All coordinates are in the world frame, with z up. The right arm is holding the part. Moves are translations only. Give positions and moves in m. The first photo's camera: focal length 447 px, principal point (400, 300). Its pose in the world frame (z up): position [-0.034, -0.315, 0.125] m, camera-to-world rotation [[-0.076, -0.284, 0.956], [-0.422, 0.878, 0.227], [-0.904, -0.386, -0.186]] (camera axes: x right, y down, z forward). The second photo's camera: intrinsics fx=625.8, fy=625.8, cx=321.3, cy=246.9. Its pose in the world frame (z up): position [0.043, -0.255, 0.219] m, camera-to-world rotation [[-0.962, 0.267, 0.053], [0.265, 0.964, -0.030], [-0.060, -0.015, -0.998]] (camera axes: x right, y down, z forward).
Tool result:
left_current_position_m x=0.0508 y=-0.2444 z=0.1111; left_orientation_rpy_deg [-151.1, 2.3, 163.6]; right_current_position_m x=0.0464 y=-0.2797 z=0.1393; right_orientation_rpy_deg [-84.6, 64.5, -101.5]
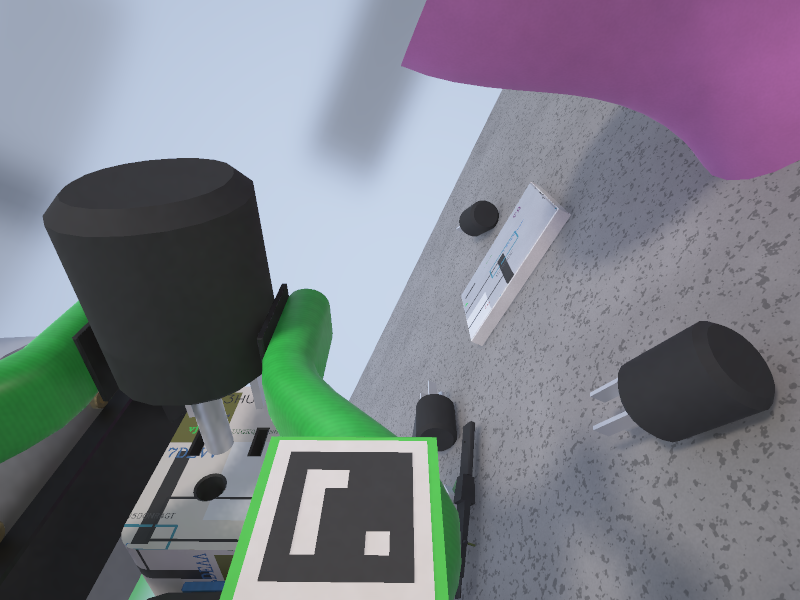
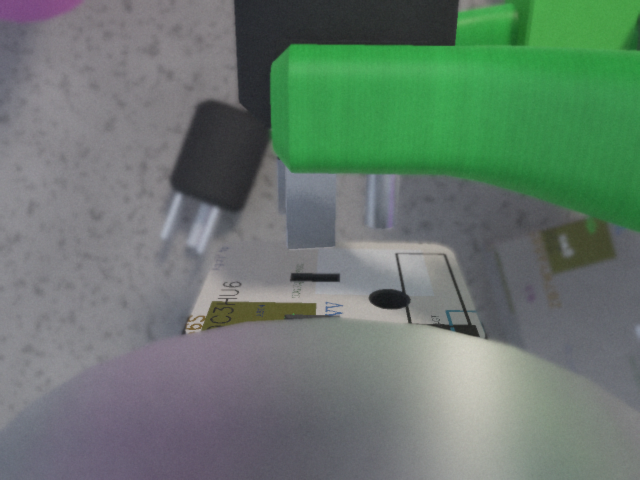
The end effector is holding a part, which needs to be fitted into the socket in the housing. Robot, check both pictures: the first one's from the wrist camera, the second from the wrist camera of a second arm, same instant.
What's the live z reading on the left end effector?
0.1111 m
